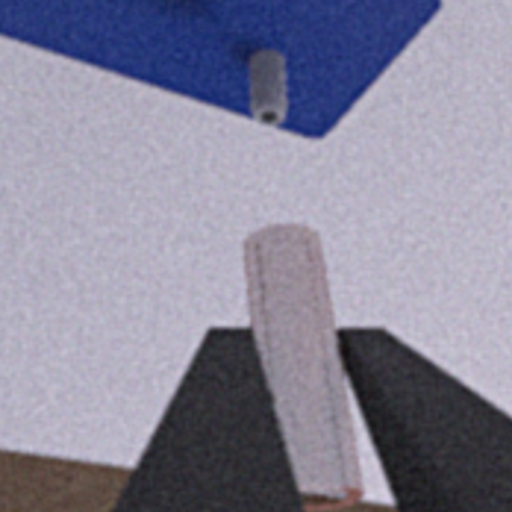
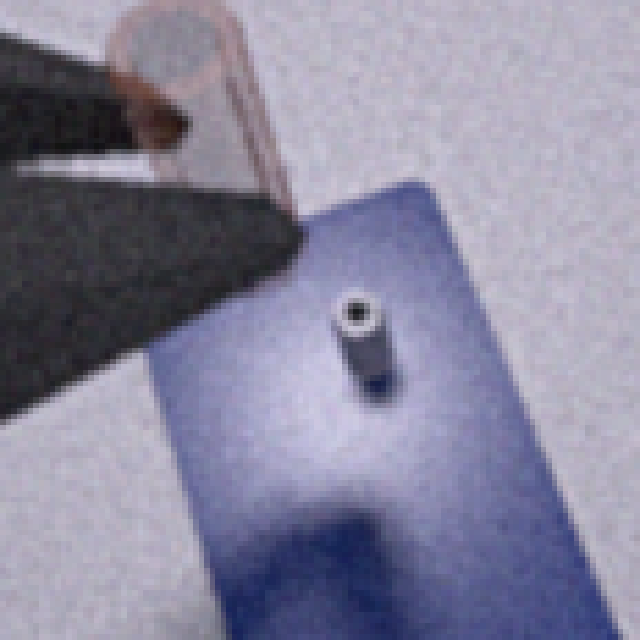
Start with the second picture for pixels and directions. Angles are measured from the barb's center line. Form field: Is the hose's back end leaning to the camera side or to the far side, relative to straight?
The back end leans 5° to the far side.
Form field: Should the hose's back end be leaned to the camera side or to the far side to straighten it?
The back end should be leaned 5° to the camera side.
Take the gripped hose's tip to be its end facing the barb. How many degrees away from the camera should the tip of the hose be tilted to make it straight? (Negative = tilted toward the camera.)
5°
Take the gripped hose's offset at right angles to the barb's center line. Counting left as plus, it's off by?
10.2 mm
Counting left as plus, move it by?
-10.2 mm
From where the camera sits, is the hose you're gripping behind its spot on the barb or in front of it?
In front
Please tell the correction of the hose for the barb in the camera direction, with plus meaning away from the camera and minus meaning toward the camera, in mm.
+5.1 mm
